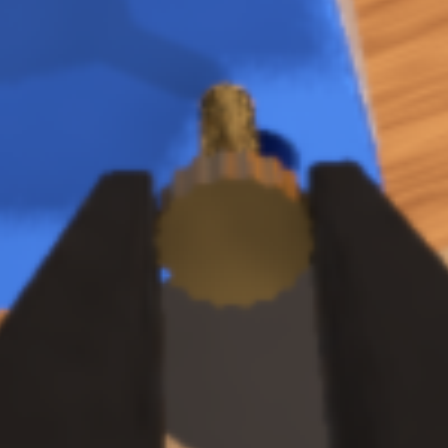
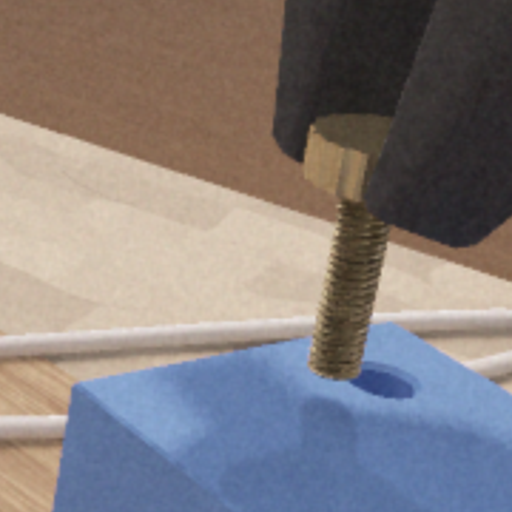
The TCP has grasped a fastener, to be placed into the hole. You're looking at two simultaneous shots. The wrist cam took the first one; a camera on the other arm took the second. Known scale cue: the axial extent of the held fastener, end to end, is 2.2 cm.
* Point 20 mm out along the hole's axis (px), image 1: x=265, y=293
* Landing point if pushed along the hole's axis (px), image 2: x=325, y=398
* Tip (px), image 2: x=332, y=369
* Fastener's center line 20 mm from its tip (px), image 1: x=233, y=229
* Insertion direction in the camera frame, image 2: [-0.13, 0.84, 0.53]
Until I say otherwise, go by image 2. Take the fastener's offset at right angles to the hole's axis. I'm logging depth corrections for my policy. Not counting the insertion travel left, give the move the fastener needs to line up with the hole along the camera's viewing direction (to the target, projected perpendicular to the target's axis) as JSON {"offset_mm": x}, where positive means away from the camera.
{"offset_mm": 7}
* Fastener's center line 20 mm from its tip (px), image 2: x=376, y=158
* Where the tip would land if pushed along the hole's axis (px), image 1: x=226, y=90
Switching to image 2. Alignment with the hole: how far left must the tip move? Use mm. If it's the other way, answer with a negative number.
-5
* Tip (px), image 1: x=226, y=106
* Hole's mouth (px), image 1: x=259, y=162
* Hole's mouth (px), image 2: x=383, y=379
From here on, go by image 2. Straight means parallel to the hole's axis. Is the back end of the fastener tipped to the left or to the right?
left
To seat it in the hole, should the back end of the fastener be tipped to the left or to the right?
right
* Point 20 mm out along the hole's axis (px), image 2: x=438, y=181
